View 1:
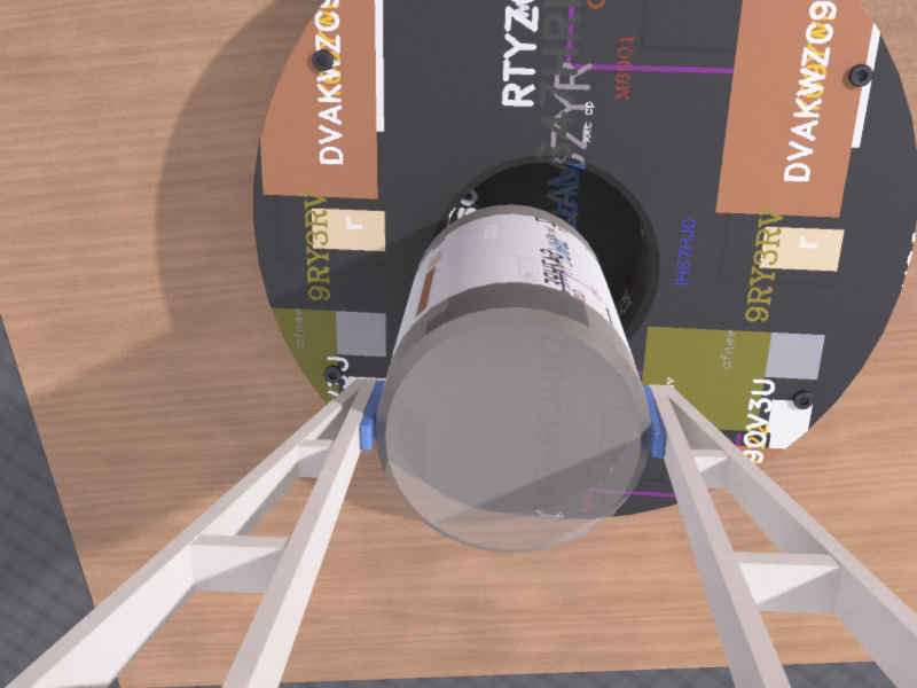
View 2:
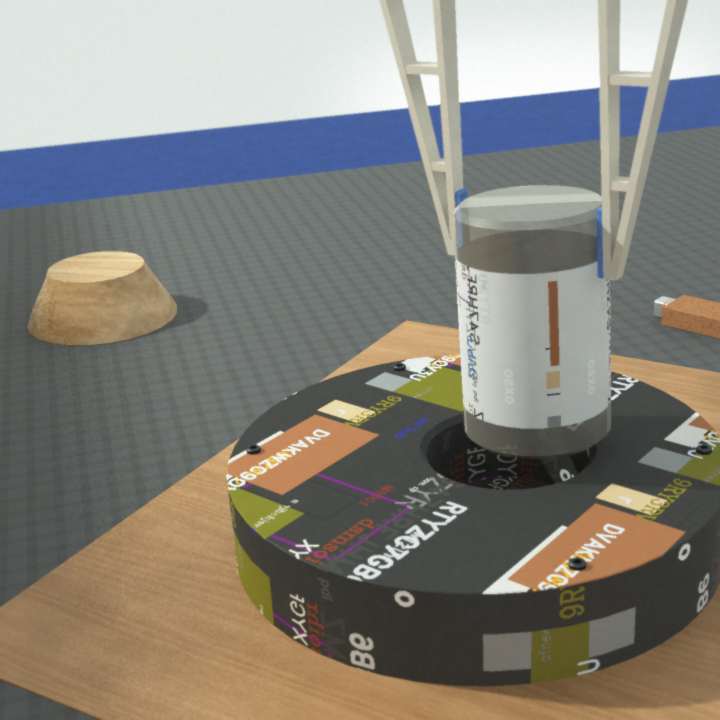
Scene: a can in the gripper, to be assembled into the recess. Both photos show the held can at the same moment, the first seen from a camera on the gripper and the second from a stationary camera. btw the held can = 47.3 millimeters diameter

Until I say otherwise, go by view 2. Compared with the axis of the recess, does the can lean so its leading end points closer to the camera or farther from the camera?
Closer
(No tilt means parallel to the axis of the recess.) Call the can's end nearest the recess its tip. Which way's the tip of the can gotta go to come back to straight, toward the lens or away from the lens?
Away
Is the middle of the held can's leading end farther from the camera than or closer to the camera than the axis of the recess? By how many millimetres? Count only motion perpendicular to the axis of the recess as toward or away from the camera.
0.0 mm
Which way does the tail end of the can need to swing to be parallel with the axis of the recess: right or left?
Right
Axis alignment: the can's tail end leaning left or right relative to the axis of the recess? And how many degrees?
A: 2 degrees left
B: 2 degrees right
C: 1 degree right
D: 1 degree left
A
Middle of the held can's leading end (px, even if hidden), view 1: (508, 296)
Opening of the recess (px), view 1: (543, 271)
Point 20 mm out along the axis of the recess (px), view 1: (543, 295)
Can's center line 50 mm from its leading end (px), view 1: (510, 379)
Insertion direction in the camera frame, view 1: [0.09, -0.36, 0.93]
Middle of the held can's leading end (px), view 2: (537, 429)
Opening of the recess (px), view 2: (507, 446)
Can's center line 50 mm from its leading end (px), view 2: (532, 284)
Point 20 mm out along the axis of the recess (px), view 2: (507, 391)
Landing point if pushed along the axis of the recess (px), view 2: (537, 446)
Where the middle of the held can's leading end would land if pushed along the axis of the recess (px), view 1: (509, 289)
